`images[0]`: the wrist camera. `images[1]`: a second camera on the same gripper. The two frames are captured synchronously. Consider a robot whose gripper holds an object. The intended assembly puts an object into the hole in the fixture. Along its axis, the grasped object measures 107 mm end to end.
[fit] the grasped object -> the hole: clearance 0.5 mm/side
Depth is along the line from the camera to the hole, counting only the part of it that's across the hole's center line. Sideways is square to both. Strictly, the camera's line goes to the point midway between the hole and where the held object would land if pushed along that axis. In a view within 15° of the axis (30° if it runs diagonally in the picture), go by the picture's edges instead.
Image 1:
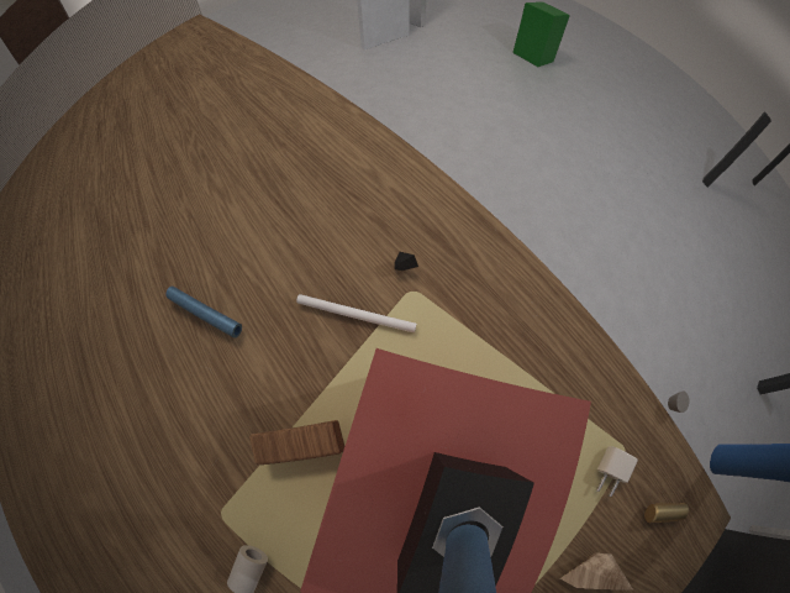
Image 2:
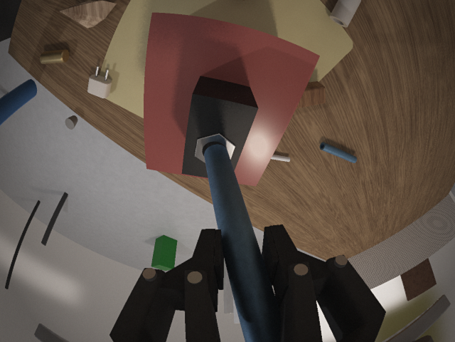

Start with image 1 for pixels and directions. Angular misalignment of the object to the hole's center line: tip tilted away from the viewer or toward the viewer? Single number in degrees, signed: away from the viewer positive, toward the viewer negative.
+5

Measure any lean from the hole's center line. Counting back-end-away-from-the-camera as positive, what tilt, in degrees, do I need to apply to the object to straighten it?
5 degrees

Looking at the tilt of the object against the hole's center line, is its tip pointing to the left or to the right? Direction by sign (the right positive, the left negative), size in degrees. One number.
+9

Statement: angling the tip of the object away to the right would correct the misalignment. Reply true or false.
false
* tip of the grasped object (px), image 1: (466, 541)
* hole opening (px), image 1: (468, 538)
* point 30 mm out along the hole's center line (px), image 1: (487, 574)
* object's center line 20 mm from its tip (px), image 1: (467, 565)
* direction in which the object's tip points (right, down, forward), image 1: [0.18, 0.35, 0.92]
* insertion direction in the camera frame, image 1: [0.00, 0.35, 0.94]
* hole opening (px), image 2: (214, 151)
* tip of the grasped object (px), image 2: (216, 154)
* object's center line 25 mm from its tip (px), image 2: (223, 182)
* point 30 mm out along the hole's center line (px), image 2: (212, 186)
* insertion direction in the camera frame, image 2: [-0.04, -0.69, 0.72]
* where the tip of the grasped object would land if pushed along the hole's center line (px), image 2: (216, 151)
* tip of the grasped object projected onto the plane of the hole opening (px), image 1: (465, 539)
